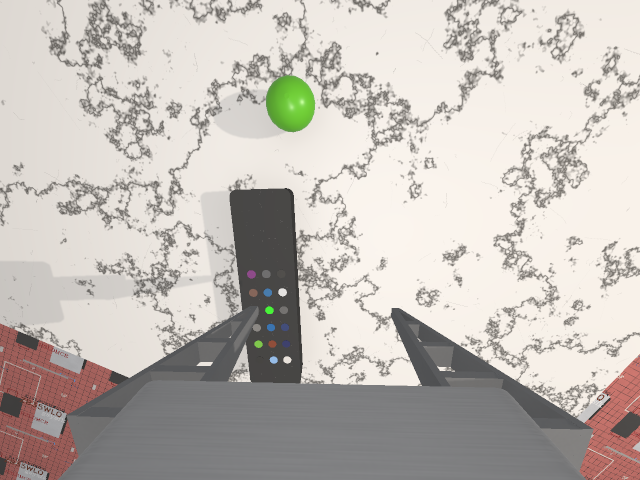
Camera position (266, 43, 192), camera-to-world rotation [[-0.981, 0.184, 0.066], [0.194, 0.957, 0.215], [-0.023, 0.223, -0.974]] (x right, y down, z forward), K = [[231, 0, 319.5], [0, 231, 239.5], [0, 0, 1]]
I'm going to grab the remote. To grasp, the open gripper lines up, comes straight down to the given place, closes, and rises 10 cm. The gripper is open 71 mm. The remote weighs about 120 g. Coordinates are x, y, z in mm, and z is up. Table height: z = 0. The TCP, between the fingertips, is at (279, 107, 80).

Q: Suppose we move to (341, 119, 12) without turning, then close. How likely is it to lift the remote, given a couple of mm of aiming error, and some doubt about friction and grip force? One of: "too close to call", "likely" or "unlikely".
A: too close to call

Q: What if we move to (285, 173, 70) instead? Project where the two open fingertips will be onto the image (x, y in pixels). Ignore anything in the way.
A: (279, 396) and (390, 399)

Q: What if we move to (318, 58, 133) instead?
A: (23, 275) and (277, 278)

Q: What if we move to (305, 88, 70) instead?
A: (210, 280) and (335, 281)

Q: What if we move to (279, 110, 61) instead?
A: (268, 298) and (383, 300)
